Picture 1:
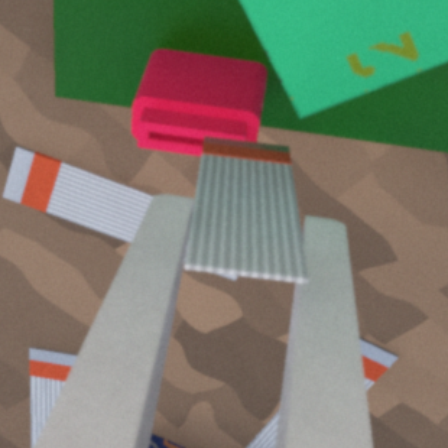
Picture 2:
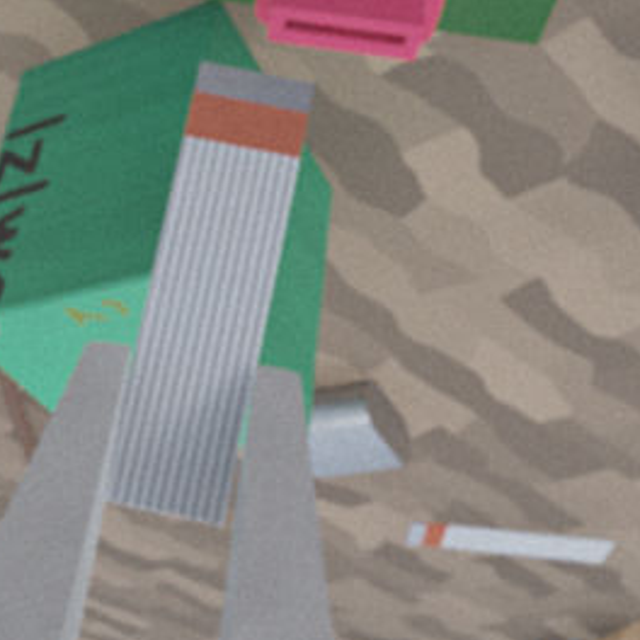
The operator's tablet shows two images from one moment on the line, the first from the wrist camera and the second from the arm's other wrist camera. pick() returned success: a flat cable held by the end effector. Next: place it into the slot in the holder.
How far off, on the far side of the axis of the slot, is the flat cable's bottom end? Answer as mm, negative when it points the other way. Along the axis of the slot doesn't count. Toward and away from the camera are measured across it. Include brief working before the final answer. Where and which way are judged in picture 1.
Picture 1: tip at (246,143), slot at (190,141)
Picture 2: tip at (257,74), slot at (344,33)
Let g be the gap along the axis, d the offset away from picture 1's camera, and s the offset to the right in picture 1
s ≈ 9.2 mm
In picture 1 it looks -2.1 mm out along the axis: 0.54 g + 0.84 d - 0.04 s = -2.1
In picture 2 it looks 5.2 mm out along the axis: 0.65 g - 0.74 d - 0.16 s = 5.2
Solving: g = 4.6 mm, d = -5.0 mm
So: -5.0
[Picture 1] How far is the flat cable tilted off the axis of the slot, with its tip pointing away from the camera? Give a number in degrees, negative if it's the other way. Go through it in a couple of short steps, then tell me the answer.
If it were straight, the flat cable would be seen about 32° from end-on
It's seen about 15° from end-on
Its back end leans 32 - 15 = 17° towards the camera, so its tip points away from the camera
So: +17
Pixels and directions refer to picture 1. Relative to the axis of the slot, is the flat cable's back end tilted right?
yes
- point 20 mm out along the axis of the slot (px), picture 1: (173,208)
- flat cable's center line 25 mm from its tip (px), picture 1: (246,190)
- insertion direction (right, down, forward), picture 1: [0.12, -0.64, 0.76]
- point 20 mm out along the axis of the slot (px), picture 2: (332,157)
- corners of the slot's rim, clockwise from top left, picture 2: (285,20), (406,37), (403,47), (284,30)
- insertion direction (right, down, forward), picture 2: [0.15, -0.87, 0.47]
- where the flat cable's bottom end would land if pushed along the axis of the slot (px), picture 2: (261,48)
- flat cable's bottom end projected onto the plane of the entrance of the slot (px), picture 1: (248,129)
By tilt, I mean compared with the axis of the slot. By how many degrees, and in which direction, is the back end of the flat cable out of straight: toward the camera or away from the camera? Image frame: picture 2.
16°, away from the camera
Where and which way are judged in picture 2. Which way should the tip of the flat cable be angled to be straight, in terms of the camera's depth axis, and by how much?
Away from the camera, 16°
